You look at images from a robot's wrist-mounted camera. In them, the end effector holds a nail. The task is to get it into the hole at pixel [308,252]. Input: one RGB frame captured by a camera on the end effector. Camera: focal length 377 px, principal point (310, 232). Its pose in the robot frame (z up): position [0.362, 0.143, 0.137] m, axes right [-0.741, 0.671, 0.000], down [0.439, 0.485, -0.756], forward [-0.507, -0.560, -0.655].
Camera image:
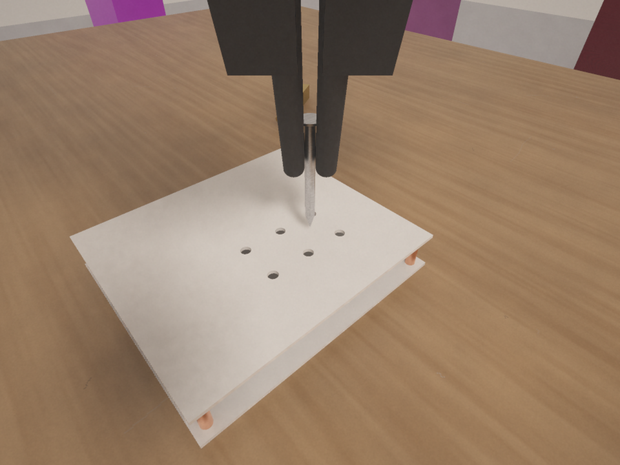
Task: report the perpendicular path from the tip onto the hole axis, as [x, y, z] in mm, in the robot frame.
[10.9, 11.0, 0.0]

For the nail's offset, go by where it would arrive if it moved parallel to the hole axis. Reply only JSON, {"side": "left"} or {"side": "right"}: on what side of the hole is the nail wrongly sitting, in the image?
{"side": "right"}

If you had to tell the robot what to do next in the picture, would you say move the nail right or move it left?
I'd say move it left.

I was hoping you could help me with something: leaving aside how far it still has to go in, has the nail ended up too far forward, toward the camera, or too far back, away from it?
back

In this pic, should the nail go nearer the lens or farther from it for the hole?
Nearer

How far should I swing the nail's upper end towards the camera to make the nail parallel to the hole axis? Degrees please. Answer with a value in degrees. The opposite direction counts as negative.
0

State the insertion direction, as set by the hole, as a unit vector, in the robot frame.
[0.00, 0.00, -1.00]

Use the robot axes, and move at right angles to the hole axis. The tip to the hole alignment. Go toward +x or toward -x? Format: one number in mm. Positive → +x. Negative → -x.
11

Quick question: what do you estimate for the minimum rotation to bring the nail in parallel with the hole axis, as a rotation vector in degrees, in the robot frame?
[0, 0, 0]

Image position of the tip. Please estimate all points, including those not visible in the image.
(309, 225)

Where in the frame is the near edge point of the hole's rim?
(308, 256)

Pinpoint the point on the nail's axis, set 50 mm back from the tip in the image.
(309, 126)

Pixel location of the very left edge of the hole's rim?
(302, 252)

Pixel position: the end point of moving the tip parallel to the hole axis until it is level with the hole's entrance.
(309, 230)

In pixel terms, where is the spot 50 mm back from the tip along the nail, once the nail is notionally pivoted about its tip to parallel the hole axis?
(309, 126)
